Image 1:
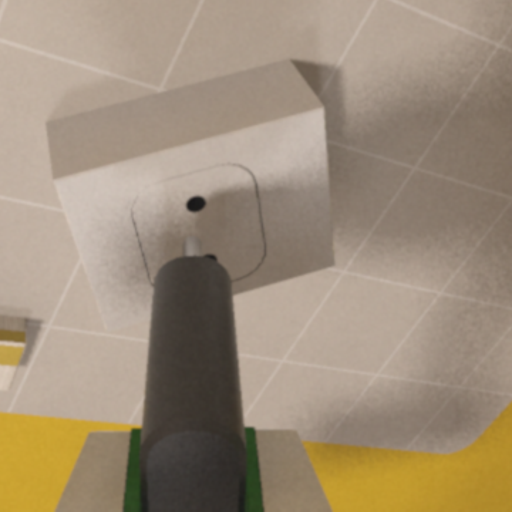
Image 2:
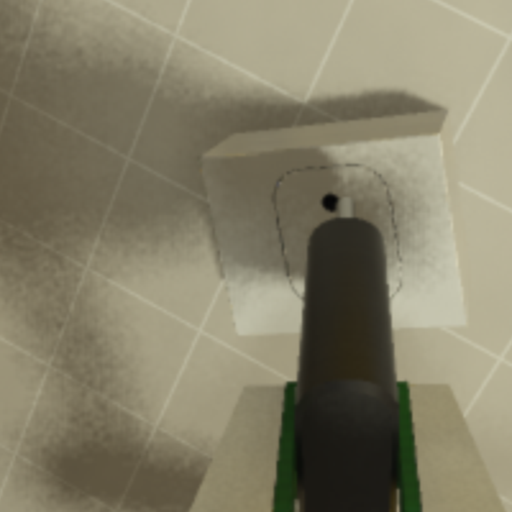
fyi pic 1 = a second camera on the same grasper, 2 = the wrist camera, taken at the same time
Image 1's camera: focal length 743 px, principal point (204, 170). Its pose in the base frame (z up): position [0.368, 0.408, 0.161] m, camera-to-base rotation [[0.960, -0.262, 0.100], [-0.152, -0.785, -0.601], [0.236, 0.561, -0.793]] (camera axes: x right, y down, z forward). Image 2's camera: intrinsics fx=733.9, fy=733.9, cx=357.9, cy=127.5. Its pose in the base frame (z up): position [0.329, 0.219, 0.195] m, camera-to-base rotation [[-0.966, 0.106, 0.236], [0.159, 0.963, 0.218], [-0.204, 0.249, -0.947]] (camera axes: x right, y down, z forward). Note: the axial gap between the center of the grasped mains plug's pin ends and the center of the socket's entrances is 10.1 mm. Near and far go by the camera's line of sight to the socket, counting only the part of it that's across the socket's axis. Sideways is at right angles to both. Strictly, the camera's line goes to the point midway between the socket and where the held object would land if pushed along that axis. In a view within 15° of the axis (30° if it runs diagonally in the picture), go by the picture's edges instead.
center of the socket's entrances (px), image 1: (202, 233)
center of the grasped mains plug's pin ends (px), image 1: (192, 278)
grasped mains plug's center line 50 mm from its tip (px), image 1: (193, 436)
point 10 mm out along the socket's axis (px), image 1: (212, 260)
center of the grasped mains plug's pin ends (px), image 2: (346, 238)
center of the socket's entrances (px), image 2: (337, 237)
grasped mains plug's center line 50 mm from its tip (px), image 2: (346, 395)
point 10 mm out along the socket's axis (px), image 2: (327, 253)
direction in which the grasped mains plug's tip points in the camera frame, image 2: [-0.02, -0.42, 0.91]
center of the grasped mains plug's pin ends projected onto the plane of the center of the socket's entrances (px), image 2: (355, 222)
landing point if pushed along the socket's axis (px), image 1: (183, 250)

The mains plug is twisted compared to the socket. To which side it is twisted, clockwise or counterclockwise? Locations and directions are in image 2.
Clockwise

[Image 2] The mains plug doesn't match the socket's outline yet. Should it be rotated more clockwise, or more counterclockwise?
It should be rotated more counterclockwise.

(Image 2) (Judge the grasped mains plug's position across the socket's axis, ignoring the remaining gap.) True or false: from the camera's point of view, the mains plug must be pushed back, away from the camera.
True

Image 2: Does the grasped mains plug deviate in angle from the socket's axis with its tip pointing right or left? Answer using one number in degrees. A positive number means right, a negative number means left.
-16

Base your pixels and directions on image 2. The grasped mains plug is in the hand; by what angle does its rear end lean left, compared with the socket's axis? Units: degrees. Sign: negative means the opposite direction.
-16

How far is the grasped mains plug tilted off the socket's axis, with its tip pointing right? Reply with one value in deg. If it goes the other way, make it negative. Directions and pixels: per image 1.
10
